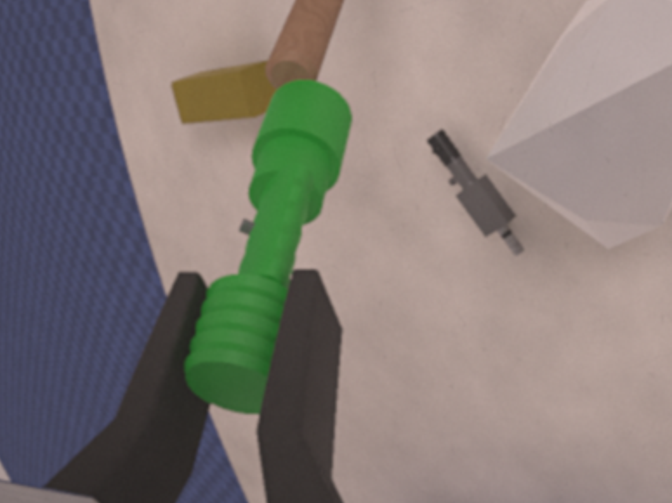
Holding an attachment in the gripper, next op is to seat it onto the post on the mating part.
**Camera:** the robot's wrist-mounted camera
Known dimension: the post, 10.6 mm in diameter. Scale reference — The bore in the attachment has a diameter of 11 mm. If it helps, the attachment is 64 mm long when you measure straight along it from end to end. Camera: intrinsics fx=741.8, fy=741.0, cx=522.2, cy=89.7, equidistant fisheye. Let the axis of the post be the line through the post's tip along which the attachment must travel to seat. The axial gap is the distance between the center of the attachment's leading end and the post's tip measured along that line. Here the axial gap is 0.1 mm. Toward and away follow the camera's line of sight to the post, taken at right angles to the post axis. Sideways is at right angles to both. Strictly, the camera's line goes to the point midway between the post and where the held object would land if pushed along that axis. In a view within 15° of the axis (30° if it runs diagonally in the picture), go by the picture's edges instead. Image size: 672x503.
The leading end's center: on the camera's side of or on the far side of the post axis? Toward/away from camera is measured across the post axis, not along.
far side
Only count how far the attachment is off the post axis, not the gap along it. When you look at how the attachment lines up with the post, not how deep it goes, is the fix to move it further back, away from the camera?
No
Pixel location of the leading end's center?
[310, 113]
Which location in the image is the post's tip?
[289, 77]
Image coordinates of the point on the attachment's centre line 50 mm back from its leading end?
[253, 314]
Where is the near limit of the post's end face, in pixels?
[295, 61]
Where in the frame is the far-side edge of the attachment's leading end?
[300, 143]
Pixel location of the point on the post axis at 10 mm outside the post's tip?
[278, 108]
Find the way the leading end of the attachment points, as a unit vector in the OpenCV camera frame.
[-0.03, -0.59, 0.81]
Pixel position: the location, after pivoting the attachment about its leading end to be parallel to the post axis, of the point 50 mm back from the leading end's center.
[253, 314]
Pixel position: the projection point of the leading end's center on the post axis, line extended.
[289, 77]
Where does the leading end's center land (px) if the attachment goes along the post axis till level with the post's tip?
[311, 113]
